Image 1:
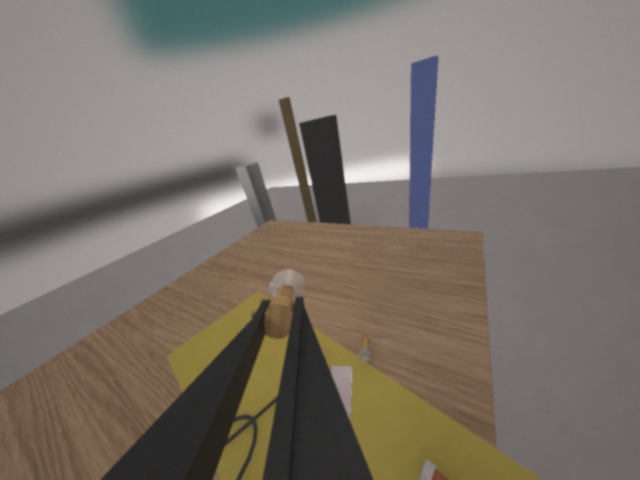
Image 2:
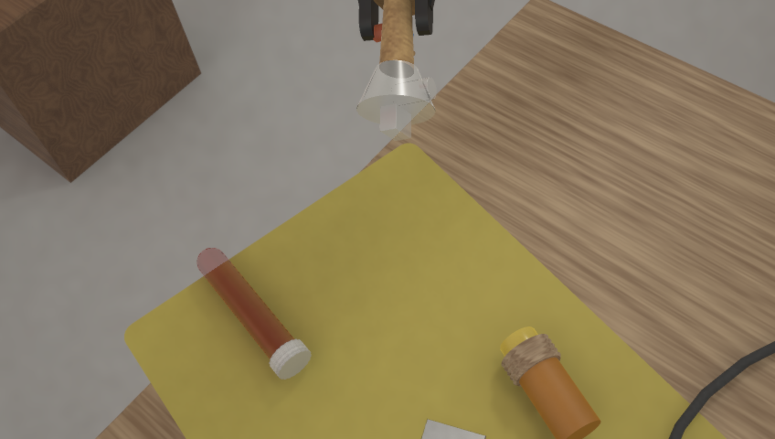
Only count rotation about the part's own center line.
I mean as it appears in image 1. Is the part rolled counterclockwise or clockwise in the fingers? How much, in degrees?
16° clockwise
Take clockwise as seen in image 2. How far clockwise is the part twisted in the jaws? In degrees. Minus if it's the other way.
-16
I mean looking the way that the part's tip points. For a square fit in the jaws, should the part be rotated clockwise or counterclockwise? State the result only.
counterclockwise
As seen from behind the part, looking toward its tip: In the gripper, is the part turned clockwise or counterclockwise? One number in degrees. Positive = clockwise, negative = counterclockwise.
+16
